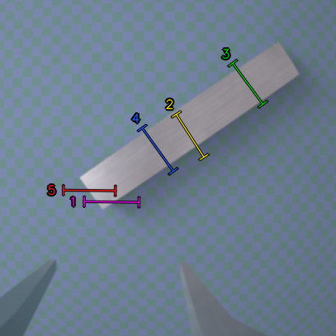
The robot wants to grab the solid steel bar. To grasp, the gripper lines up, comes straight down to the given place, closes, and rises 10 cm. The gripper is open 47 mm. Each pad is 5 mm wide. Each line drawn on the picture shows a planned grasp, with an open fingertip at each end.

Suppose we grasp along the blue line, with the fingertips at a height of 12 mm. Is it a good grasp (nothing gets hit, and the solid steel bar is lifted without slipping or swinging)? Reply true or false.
false
